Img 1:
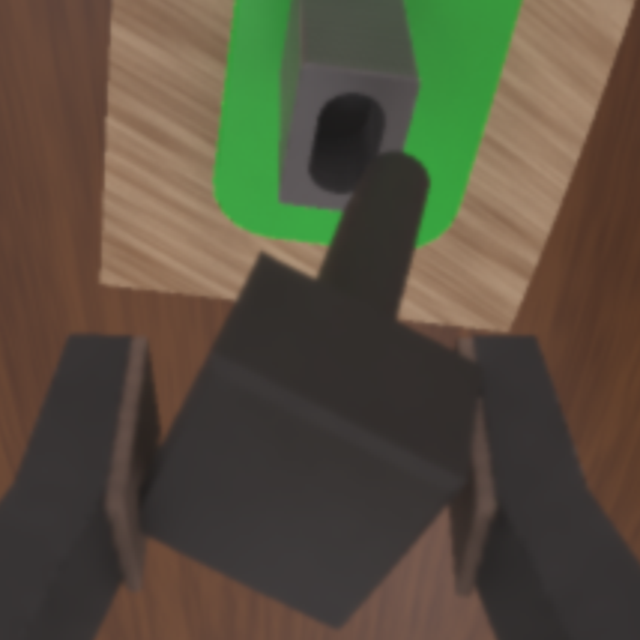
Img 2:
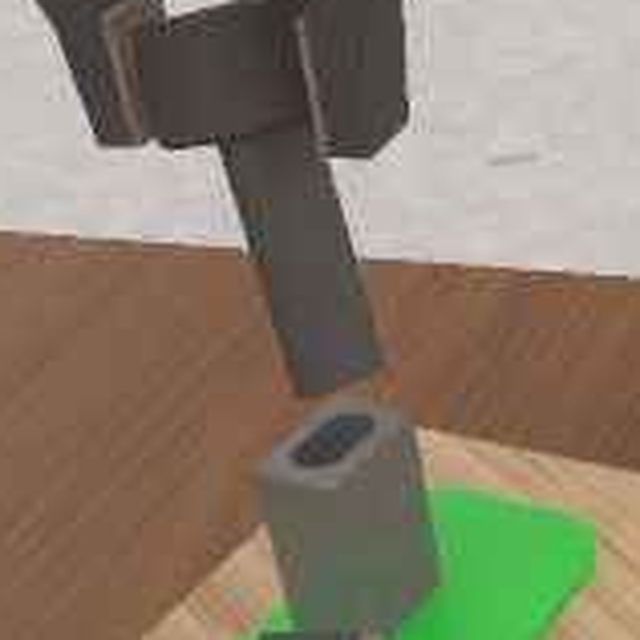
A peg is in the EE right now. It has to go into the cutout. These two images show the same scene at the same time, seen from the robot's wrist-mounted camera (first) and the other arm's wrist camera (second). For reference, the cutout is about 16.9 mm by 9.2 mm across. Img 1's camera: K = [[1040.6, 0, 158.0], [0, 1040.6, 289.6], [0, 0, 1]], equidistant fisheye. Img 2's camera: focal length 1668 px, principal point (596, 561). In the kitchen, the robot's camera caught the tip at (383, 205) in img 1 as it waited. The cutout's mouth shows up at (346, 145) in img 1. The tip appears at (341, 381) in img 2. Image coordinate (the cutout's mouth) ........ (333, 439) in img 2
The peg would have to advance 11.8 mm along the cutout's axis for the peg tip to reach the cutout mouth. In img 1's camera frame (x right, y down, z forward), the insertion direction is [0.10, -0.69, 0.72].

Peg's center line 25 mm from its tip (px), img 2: (294, 221)
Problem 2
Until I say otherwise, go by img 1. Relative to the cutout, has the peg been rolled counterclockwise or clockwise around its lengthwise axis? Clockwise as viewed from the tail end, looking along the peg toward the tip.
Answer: Clockwise
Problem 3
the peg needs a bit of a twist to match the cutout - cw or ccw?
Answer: ccw
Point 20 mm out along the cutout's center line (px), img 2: (309, 328)
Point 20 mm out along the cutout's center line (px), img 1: (352, 242)
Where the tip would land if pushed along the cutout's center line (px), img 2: (355, 445)
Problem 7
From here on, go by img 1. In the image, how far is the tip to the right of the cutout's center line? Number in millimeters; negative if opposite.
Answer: 4.2
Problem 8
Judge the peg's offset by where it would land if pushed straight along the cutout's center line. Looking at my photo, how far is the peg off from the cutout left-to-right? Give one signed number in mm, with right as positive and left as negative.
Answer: +4.2 mm
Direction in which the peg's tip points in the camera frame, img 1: [0.33, -0.51, 0.79]
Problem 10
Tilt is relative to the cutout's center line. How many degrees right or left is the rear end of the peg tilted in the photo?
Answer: 11° left.
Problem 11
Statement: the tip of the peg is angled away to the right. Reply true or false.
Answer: true
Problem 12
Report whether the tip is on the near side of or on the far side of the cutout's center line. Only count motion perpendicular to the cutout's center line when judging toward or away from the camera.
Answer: Far side
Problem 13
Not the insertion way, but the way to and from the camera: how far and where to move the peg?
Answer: 1.4 mm closer to the camera
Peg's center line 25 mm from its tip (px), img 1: (349, 310)
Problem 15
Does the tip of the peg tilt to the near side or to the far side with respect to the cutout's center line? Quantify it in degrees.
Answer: Far side, 13 deg
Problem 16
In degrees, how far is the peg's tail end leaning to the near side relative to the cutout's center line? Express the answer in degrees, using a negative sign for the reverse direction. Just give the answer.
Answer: 13
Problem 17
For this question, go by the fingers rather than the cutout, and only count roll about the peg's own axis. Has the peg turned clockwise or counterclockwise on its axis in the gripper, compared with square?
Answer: Clockwise
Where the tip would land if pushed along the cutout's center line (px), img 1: (377, 151)
